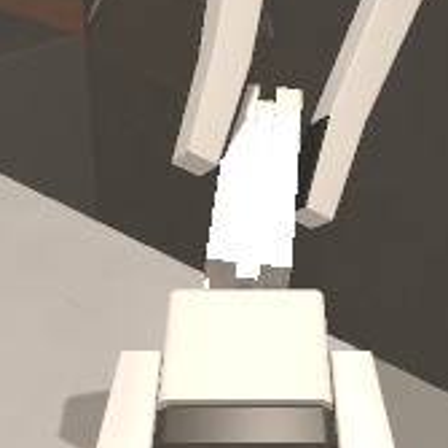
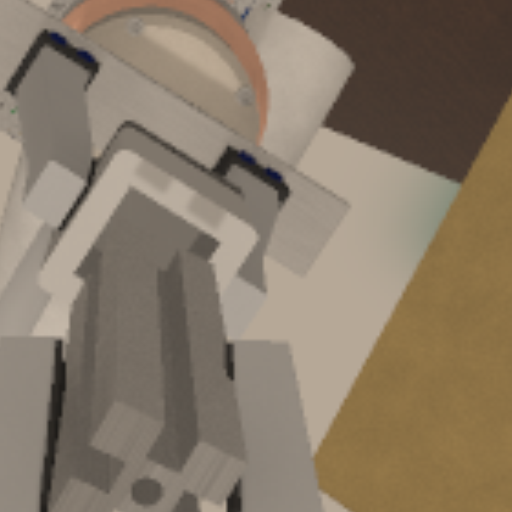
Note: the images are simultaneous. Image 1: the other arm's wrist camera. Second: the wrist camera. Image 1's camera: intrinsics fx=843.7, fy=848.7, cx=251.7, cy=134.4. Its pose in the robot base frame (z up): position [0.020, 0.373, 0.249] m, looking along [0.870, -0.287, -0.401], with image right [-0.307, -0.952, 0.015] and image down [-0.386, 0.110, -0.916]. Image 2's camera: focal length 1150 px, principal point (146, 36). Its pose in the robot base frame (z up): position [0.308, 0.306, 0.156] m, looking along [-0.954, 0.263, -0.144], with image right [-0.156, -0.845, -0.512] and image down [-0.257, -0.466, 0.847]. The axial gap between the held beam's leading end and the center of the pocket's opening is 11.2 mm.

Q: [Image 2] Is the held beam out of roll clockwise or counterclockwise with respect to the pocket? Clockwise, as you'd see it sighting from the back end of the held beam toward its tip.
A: Counterclockwise
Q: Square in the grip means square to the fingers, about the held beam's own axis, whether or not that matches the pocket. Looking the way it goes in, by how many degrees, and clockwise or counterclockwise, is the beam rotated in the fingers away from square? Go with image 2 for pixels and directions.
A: It's rotated 27° clockwise away from square.
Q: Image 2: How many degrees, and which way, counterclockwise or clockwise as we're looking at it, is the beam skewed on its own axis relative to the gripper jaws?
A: 27 degrees clockwise
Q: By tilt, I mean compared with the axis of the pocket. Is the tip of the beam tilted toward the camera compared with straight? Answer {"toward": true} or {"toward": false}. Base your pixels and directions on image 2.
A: {"toward": true}
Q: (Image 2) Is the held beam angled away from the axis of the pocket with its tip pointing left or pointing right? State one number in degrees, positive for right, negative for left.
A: -1
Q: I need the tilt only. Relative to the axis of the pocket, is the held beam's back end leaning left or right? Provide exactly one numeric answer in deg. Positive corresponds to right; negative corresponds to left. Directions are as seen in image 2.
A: 1
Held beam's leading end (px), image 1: (245, 289)
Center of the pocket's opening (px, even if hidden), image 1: (246, 341)
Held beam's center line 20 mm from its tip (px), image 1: (254, 208)
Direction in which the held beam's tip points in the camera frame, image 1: [-0.08, 0.66, -0.74]
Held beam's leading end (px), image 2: (142, 284)
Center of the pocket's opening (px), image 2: (147, 258)
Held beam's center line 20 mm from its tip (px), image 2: (143, 351)
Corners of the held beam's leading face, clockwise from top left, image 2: (120, 217), (213, 264), (163, 350), (71, 305)
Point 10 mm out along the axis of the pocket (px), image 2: (146, 277)
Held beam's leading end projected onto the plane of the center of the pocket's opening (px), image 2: (142, 262)
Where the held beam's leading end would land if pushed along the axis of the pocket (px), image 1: (245, 338)
